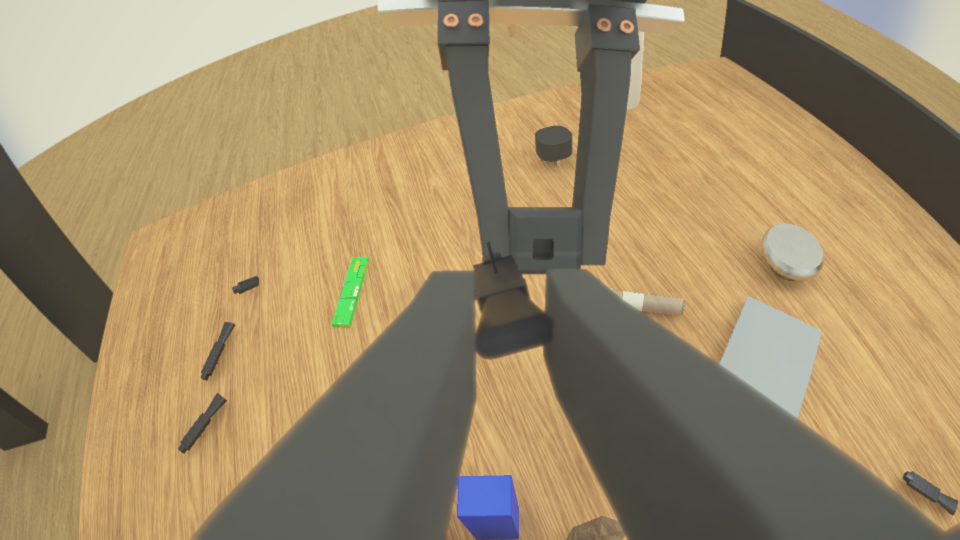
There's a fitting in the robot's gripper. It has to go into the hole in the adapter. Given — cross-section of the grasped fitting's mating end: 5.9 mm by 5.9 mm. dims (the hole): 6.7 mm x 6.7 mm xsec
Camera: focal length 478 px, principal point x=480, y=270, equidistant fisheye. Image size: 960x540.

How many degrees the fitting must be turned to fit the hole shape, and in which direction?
14° clockwise

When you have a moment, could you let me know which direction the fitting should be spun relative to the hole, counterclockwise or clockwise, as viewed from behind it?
Clockwise

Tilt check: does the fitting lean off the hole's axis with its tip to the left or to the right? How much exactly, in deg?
Left, 1°

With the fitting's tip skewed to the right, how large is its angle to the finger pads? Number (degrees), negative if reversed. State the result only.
-1

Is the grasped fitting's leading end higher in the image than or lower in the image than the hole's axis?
Lower

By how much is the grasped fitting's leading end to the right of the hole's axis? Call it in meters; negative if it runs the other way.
-0.016

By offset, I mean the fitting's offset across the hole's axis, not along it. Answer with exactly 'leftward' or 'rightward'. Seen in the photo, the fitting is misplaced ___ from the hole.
leftward

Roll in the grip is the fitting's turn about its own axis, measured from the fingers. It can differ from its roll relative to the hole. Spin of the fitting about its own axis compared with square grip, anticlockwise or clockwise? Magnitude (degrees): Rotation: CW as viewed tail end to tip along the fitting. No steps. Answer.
Anticlockwise, 14°
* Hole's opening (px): x=543, y=249
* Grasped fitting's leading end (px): x=493, y=263
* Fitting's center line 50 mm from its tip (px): x=507, y=312
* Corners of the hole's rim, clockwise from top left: x=532, y=238, x=554, y=238, x=553, y=259, x=532, y=260
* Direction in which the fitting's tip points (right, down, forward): [-0.03, -0.21, 0.98]

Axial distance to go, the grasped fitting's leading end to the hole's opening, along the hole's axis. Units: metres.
Unclear when looking along the axis: about 0.000 to 0.013 m. A side view would settle it.
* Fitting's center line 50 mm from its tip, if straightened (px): x=503, y=314
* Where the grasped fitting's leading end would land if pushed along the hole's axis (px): x=492, y=259
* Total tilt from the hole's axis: 1°
